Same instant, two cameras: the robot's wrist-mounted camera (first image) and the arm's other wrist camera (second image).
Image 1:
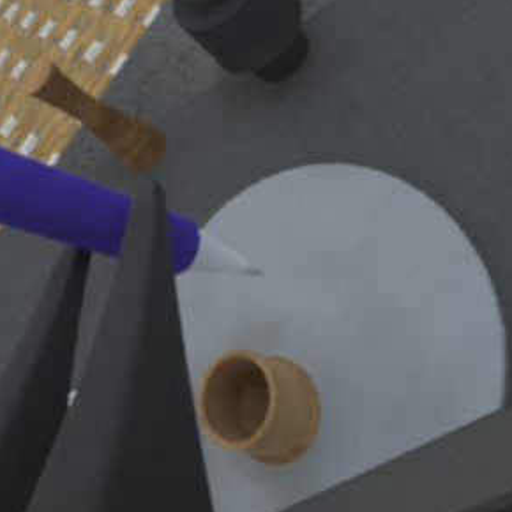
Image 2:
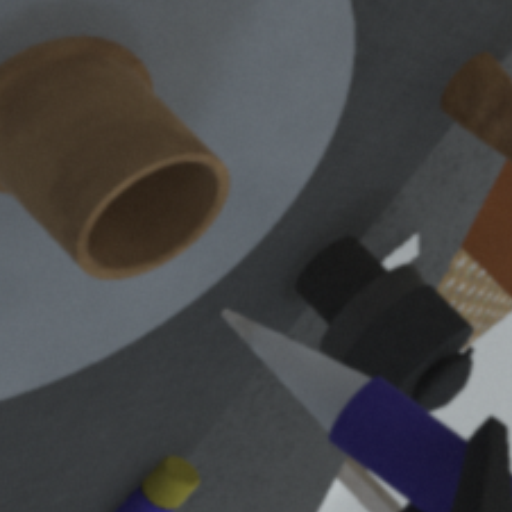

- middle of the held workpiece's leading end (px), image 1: (261, 273)
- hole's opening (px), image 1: (234, 397)
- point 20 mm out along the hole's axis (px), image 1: (192, 385)
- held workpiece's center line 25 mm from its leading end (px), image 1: (200, 252)
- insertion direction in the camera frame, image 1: [0.59, 0.46, 0.67]
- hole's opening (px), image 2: (158, 218)
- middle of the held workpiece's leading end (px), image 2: (224, 312)
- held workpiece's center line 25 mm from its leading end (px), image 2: (324, 386)
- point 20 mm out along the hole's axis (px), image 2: (247, 310)
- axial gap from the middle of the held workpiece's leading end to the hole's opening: 0.4 cm
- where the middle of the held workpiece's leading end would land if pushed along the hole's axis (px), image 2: (211, 298)
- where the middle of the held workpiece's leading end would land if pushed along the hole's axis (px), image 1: (267, 276)
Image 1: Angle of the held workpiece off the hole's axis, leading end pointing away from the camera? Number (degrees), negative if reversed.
-8
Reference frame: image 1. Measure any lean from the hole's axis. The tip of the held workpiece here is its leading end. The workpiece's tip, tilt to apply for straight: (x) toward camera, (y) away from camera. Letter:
y
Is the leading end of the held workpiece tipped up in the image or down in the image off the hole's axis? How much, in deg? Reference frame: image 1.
6° up
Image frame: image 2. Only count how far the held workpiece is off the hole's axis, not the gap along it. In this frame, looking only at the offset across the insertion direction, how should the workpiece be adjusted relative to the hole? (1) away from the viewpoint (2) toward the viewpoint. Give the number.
2
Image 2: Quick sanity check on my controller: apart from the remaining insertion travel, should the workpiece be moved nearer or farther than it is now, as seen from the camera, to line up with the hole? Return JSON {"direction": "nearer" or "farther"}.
{"direction": "nearer"}
